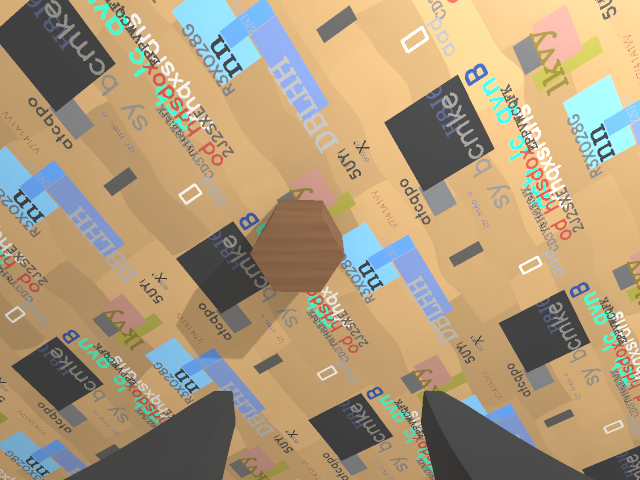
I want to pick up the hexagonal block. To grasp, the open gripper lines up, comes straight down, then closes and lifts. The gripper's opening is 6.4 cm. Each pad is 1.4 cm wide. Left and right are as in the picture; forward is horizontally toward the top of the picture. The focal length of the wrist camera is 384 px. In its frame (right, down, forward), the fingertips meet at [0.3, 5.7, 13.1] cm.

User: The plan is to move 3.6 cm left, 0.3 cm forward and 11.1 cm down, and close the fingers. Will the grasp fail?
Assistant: Yes.

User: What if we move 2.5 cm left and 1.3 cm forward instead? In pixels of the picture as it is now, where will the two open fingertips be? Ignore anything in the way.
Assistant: [157, 375] and [350, 375]

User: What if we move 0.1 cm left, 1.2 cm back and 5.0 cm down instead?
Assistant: [257, 350] and [392, 350]

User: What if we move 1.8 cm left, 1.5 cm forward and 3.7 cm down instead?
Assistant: [207, 313] and [360, 313]

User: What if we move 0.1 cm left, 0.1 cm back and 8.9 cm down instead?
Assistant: [267, 291] and [381, 291]

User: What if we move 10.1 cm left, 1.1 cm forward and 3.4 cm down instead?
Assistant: [12, 323] and [163, 322]

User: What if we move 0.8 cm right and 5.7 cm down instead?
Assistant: [276, 320] and [409, 320]
